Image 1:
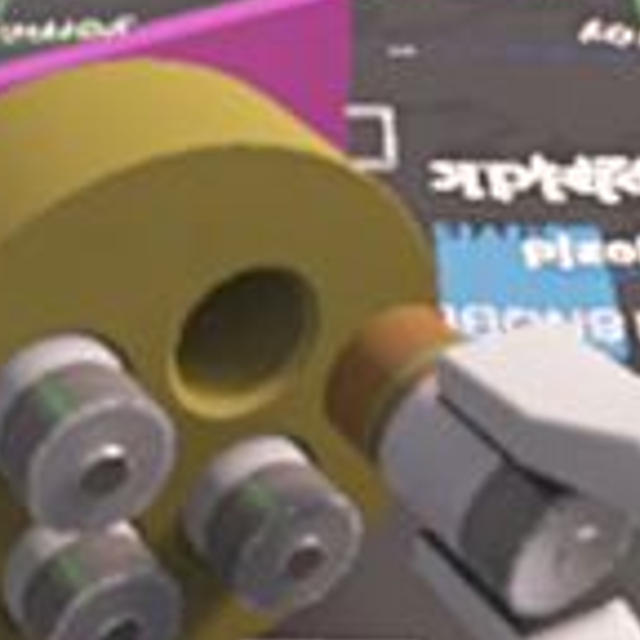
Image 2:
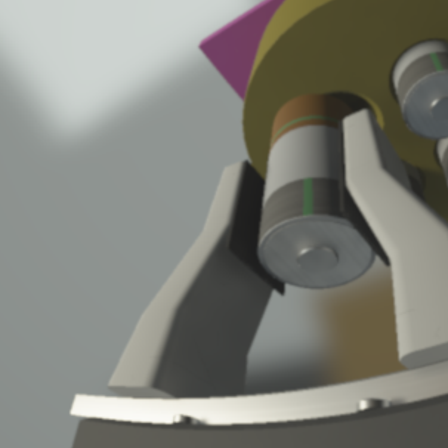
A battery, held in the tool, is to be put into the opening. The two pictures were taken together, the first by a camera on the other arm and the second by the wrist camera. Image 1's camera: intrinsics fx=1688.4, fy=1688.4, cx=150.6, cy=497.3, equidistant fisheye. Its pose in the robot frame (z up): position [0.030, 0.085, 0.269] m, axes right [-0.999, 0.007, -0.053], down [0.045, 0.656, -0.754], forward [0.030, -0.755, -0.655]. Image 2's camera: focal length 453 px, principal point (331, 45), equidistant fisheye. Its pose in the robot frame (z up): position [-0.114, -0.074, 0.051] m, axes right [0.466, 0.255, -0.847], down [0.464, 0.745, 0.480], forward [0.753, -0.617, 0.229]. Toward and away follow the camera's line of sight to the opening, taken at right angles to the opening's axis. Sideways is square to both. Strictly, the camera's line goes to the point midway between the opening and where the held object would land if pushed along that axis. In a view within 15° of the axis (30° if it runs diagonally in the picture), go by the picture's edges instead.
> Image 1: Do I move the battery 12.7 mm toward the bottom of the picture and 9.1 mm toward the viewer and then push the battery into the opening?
No. Tilt the battery's rear end 2.9 degrees toward the viewer, pivoting on its tip. Then make that move, and guide it straight in.
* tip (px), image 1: (384, 370)
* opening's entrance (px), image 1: (246, 342)
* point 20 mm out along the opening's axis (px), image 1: (308, 403)
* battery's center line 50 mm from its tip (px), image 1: (574, 550)
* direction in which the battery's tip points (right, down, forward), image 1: [-0.49, -0.59, 0.64]
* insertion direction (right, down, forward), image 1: [-0.47, -0.56, 0.68]
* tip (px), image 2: (315, 129)
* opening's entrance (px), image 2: (341, 126)
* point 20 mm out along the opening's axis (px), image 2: (342, 162)
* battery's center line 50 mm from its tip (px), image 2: (317, 256)
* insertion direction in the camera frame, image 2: [-0.01, -0.45, 0.90]
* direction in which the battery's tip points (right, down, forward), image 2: [-0.04, -0.40, 0.91]
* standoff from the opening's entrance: 19.4 mm
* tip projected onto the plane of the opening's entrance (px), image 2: (316, 95)
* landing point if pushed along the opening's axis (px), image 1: (322, 314)
